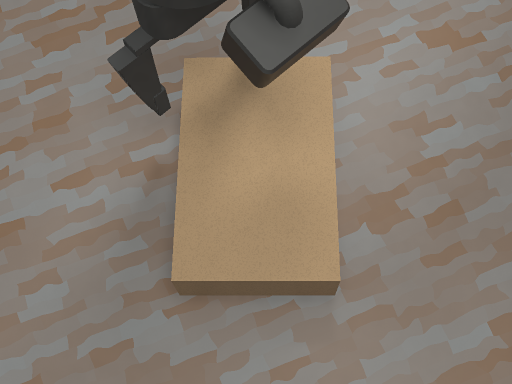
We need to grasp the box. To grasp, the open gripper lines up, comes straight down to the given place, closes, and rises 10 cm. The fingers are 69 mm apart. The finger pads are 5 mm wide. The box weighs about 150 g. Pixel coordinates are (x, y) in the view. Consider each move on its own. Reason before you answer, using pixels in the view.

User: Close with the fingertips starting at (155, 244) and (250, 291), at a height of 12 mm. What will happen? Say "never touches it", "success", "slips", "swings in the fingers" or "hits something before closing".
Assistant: Way in: a finger hits the box at (261, 280).
Answer: hits something before closing

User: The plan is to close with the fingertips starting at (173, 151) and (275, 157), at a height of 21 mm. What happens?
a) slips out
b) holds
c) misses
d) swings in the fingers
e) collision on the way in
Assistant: Way in: a finger hits the box at (290, 152).
Answer: e
